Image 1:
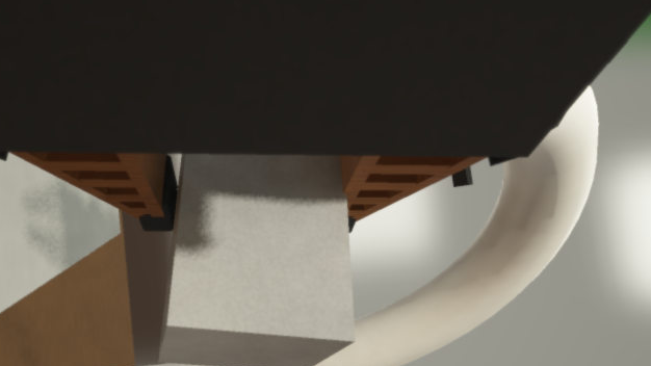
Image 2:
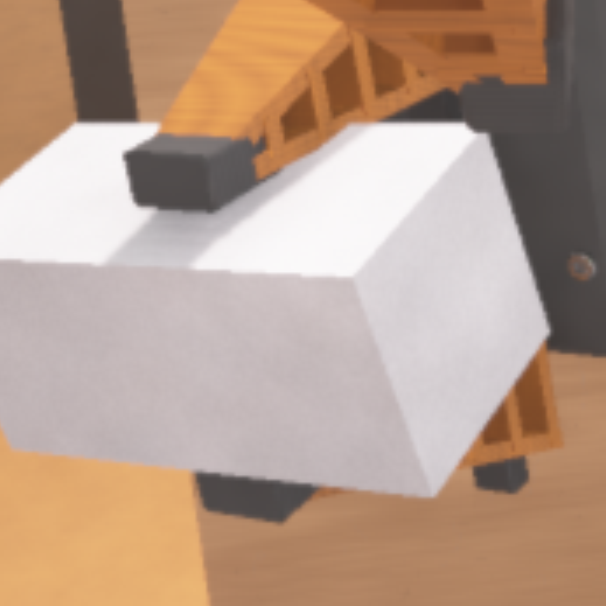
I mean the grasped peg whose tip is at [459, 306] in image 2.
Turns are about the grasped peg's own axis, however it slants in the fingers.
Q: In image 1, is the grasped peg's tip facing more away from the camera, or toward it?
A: away
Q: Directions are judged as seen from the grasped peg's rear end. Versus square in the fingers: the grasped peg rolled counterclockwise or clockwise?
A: clockwise
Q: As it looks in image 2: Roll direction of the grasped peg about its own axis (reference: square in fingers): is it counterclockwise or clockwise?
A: counterclockwise
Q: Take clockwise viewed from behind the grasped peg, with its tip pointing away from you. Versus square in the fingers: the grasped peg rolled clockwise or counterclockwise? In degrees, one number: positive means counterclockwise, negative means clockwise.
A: -11
